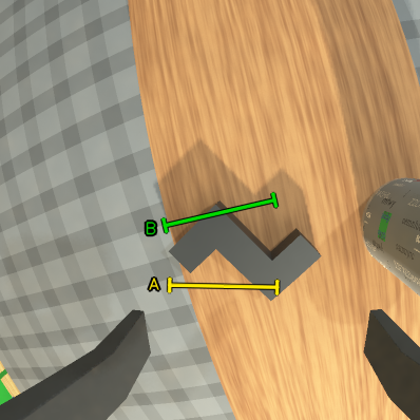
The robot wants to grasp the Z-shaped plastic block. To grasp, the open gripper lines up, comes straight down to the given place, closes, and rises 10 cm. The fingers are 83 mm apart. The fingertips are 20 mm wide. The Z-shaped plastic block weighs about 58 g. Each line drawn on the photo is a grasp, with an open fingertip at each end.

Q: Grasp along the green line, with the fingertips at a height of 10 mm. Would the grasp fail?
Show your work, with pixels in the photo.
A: Open fingertips: (165, 225) and (274, 200)
Way in: clear.
The fingers overlap it by 12 mm from their tips.
They meet a corner or a slope.
That's too steep for friction to hold.
Answer: Yes
